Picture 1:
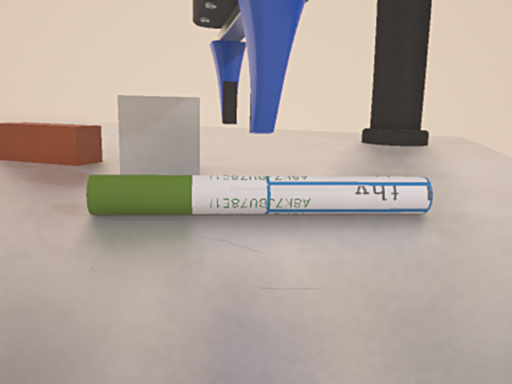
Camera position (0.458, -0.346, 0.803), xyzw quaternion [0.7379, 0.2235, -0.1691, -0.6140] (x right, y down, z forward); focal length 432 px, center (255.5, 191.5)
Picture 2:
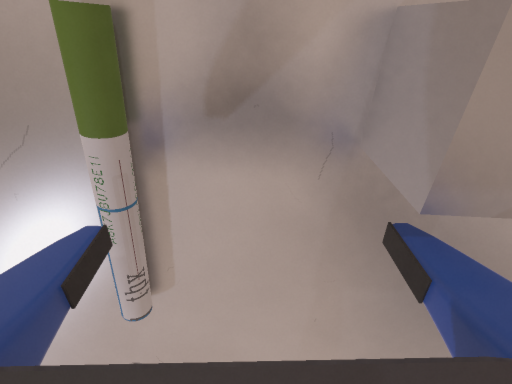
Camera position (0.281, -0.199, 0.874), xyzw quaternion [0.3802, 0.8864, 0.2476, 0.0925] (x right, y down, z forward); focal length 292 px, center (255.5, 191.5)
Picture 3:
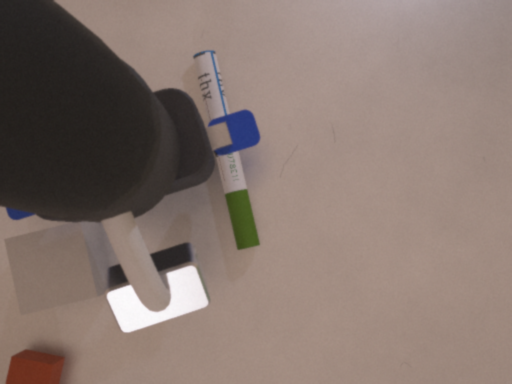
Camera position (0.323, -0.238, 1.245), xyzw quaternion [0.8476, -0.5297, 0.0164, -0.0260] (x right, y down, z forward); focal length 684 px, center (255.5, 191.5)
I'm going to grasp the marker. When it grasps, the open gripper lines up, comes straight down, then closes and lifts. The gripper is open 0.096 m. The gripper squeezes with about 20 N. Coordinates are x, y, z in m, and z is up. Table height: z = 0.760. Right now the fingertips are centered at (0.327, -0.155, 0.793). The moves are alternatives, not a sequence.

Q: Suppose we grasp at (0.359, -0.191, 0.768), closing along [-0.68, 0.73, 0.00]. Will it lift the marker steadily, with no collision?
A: Yes.

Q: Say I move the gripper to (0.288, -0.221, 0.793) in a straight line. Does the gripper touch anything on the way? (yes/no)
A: yes

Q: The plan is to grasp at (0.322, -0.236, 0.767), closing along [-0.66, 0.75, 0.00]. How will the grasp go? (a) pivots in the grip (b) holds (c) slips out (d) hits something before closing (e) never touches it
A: b

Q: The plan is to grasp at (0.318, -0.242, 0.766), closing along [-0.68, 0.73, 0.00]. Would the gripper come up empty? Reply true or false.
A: false

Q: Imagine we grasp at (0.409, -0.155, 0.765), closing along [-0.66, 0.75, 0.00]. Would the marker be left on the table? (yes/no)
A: no

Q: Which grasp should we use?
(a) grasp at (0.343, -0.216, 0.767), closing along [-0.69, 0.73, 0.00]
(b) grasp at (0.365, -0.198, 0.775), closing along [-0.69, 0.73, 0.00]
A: (a)

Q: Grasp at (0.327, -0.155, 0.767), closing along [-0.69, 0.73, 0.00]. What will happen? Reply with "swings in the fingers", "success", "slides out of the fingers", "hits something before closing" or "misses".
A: hits something before closing

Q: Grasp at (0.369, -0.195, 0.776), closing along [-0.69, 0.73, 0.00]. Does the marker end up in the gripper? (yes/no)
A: no

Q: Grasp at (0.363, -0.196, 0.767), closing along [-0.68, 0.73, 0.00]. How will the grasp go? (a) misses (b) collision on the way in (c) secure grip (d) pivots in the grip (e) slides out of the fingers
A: c
